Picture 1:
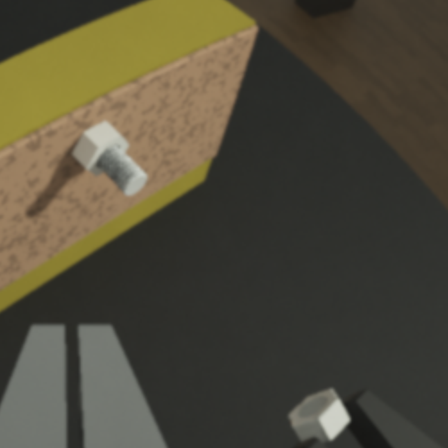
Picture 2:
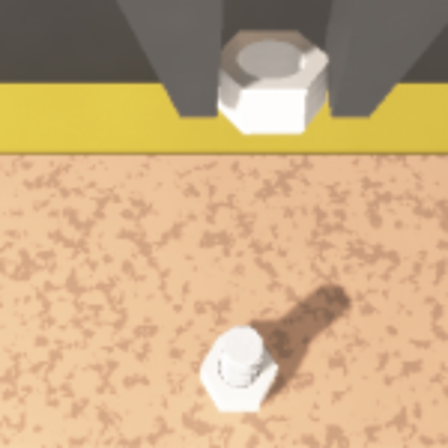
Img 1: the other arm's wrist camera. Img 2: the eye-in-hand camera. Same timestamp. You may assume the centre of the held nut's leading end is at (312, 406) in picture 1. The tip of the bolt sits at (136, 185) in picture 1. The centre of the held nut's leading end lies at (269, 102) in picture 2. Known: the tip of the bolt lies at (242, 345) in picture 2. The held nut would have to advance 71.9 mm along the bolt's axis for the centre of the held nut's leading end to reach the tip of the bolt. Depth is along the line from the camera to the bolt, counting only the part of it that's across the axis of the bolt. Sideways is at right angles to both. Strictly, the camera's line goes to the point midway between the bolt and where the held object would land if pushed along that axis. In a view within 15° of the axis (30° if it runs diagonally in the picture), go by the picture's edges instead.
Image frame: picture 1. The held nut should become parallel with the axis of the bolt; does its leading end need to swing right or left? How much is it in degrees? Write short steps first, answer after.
Leading end at (312, 406)
10 mm back along its center line: (329, 437)
If it were straight, that would be at (336, 437)
The difference has a component of 5.8 px left
At about 4.05 px/mm, that's 5.8 / 4.05 = 1.4 mm
Its back end leans asin(1.4 / 10) = 8° that way, so its leading end points right
Answer: 8° left
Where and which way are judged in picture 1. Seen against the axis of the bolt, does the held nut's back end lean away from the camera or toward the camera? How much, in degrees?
17° away
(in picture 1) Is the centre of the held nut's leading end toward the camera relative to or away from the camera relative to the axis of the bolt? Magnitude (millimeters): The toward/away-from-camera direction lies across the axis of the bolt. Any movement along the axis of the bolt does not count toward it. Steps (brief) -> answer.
Picture 1: leading end at (312, 406), bolt at (136, 185)
Picture 2: leading end at (269, 102), bolt at (242, 345)
Let g be the gap along the axis, d the offset away from picture 1's camera, and s the offset to the right in picture 1
s ≈ -2.9 mm
In picture 1 it looks 67.9 mm out along the axis: 0.92 g + 0.4 d = 67.9
In picture 2 it looks 30.8 mm out along the axis: 0.36 g + 0.75 d - 0.55 s = 30.8
Solving: g = 71.9 mm, d = 4.4 mm
Answer: 4.4 mm away
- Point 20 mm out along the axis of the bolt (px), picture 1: (186, 239)
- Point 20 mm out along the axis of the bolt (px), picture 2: (247, 302)
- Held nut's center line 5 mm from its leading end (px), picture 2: (270, 71)
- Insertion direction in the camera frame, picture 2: [0.00, 0.54, 0.84]
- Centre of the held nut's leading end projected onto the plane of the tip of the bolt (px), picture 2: (243, 316)
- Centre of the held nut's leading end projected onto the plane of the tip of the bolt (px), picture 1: (133, 197)
